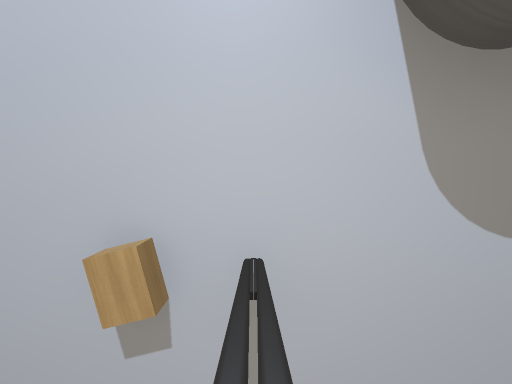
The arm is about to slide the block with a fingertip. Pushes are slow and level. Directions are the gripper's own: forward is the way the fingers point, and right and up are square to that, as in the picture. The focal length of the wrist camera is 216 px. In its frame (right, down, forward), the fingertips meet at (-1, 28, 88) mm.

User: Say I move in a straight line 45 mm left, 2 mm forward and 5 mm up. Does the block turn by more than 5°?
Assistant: Yes.

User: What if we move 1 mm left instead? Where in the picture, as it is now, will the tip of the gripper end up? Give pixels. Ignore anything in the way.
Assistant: (252, 261)

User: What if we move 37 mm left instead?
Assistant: (161, 261)
